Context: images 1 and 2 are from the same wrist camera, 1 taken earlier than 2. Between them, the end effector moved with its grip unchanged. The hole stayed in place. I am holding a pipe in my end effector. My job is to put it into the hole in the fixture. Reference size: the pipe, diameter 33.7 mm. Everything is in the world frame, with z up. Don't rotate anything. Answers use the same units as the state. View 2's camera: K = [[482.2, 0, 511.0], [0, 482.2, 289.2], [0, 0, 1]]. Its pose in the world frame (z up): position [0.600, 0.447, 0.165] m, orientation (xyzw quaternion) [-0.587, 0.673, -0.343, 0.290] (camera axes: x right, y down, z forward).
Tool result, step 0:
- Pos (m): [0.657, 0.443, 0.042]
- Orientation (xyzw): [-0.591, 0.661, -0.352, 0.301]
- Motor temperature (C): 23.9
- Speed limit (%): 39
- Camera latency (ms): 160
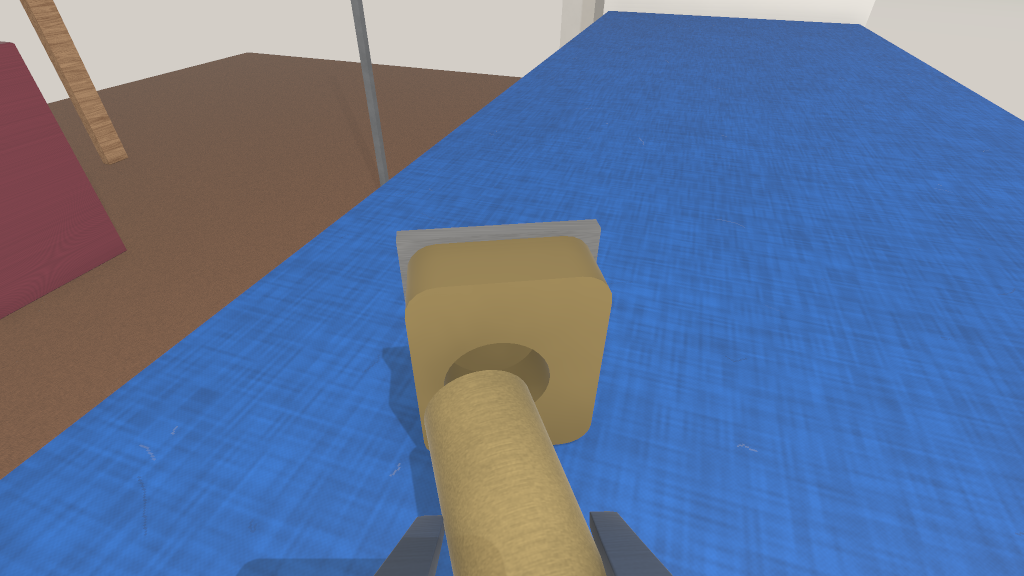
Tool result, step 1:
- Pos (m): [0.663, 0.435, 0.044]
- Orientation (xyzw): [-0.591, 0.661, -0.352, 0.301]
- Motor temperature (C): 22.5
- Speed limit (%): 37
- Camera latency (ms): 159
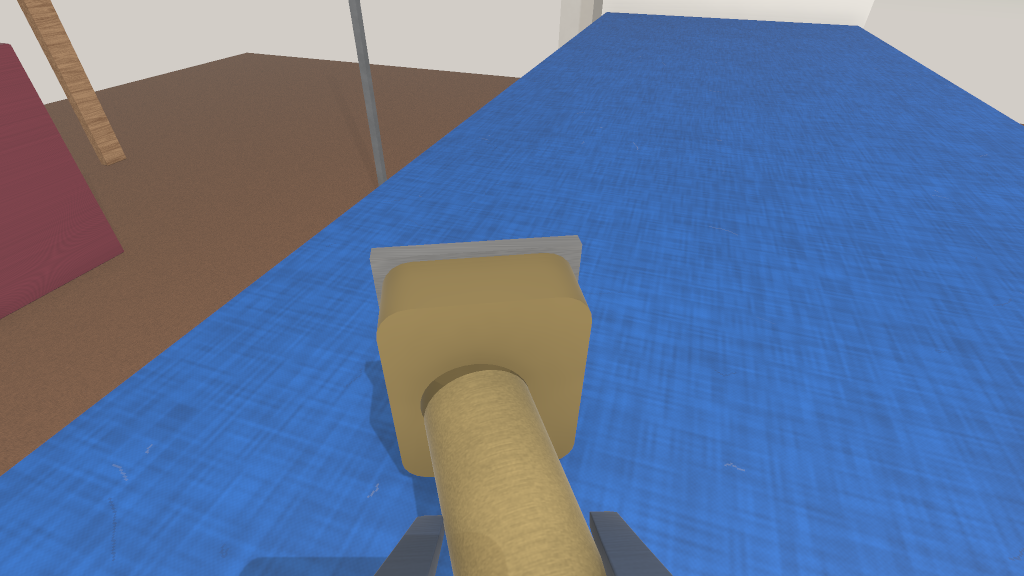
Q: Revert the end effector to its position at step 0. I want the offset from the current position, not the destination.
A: [-0.006, 0.008, -0.002]
